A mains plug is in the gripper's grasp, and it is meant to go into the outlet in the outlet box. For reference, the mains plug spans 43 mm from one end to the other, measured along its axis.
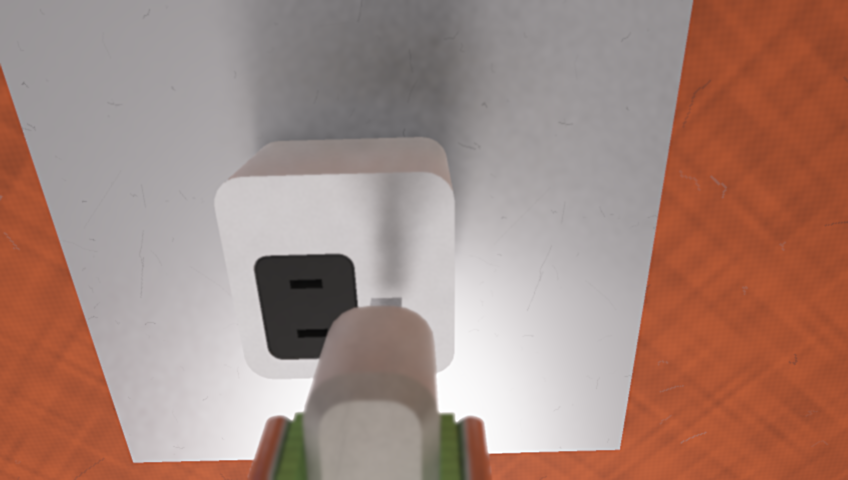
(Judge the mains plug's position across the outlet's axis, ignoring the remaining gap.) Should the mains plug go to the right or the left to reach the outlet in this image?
The left
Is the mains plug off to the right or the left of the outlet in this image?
The right
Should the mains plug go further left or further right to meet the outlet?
left
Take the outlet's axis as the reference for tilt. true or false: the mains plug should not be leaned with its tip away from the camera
true
